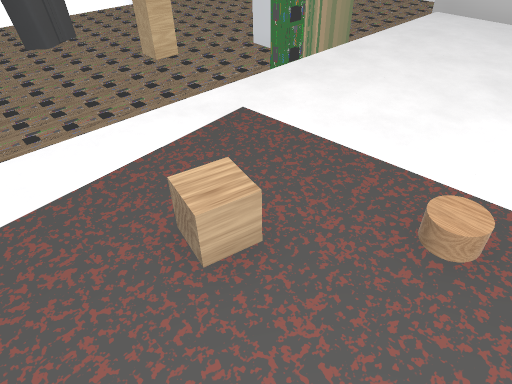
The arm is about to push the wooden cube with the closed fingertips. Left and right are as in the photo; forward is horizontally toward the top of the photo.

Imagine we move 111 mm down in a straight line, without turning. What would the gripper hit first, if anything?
Nothing
